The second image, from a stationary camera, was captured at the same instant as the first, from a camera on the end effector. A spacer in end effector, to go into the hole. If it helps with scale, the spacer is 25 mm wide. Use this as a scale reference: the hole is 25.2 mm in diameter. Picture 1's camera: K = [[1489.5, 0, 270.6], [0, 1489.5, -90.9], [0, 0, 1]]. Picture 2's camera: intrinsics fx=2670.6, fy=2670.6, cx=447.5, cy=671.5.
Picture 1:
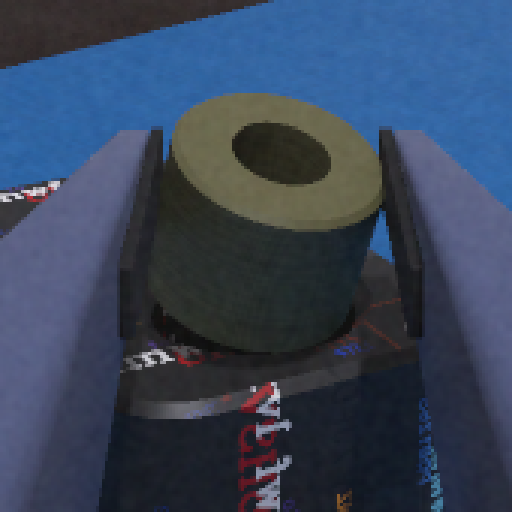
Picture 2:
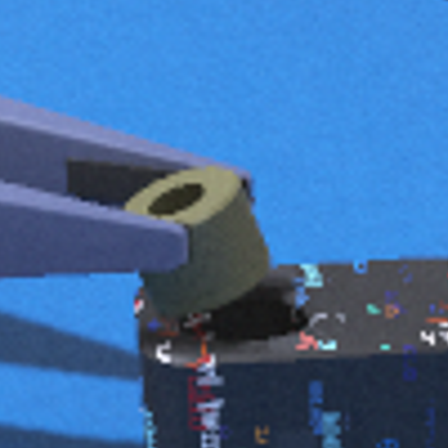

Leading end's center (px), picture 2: (211, 279)
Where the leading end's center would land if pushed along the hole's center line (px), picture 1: (248, 323)
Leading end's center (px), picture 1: (247, 276)
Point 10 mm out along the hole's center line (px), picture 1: (253, 221)
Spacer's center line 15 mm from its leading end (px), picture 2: (182, 212)
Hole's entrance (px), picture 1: (253, 298)
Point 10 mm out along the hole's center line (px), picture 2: (240, 263)
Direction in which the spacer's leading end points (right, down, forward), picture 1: [-0.22, 0.88, 0.42]
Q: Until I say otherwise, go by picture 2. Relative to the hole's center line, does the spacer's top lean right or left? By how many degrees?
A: Left, 19°
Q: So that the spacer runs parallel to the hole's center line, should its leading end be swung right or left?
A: Left
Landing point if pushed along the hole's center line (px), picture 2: (213, 307)
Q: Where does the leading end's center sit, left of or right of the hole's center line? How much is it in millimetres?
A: Left, 5.8 mm
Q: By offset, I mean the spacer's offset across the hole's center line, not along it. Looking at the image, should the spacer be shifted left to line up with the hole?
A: No
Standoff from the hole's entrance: 5.9 mm
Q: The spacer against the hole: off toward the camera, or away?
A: away
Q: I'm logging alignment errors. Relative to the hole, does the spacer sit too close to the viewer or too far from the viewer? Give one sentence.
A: It sits too far from the viewer.
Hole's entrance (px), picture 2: (243, 312)
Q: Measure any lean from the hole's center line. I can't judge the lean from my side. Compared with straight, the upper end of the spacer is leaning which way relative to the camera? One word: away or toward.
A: toward
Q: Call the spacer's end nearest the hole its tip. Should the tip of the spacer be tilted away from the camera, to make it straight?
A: No
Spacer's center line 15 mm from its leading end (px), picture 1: (276, 173)
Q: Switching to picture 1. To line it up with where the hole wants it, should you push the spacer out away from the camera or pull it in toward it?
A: Push out
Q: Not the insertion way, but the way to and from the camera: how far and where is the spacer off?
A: 6.6 mm too close to the camera
